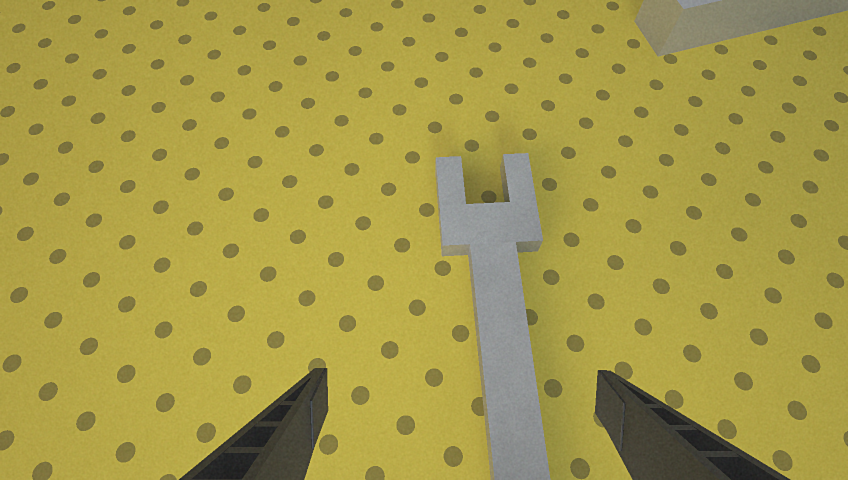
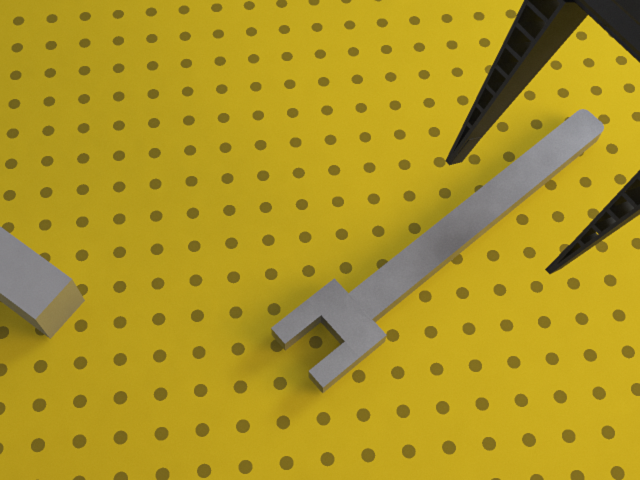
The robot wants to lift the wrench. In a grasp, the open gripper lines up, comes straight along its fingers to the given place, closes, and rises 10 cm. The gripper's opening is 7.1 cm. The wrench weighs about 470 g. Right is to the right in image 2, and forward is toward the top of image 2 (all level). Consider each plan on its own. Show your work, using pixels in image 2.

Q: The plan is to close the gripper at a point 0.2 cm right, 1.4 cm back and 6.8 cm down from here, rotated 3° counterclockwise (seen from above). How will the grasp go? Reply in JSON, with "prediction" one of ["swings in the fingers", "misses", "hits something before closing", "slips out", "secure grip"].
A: Open fingertips: [439, 246] and [528, 337]
Their height above the table: 0.2 cm
Way in: a finger hits the wrench at [455, 223].
Answer: {"prediction": "hits something before closing"}

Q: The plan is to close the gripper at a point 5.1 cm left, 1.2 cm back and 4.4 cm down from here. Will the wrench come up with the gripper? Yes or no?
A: Open fingertips: [352, 222] and [435, 320]
Their height above the table: 2.6 cm
Way in: clear.
Between the pads: nothing. They close 1.3 cm short of it.
Answer: No

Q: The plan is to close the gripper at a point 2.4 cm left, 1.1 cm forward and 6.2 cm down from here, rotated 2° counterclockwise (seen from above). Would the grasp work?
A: Open fingertips: [394, 202] and [479, 291]
Their height above the table: 0.8 cm
Way in: clear.
The fingers overlap it by 0.8 cm from their tips.
Width at the pads: 1.9 cm
Once gripped, the pads press on it head-on.
Weight: about 470 g
Center of mass: [440, 244]
The pads can hold that.
Answer: Yes.

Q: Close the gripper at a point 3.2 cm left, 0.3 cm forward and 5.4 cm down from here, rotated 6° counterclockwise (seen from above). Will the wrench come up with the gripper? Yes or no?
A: Open fingertips: [380, 210] and [471, 297]
Their height above the table: 1.6 cm
Way in: clear.
Between the pads: nothing. They close 0.2 cm short of it.
Answer: No
